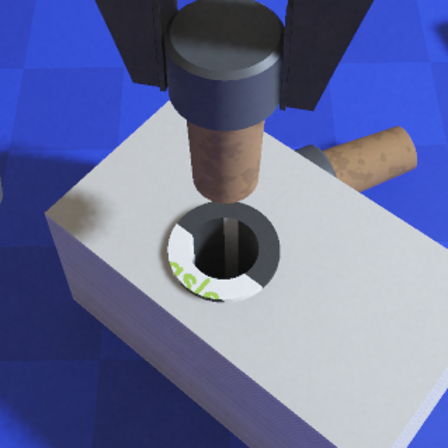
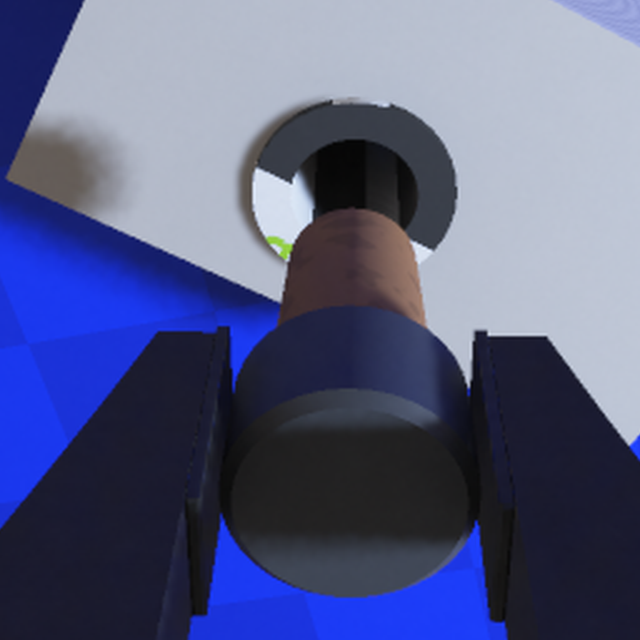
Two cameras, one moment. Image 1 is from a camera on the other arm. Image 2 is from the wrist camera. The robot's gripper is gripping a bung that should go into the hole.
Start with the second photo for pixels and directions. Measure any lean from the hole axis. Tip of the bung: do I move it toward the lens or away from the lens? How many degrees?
Toward the lens, 3.0°
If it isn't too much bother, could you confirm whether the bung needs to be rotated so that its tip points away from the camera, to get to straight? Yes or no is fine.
No
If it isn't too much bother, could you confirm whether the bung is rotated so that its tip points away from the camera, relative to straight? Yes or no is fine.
Yes
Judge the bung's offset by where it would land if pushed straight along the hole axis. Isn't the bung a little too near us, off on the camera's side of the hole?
Yes
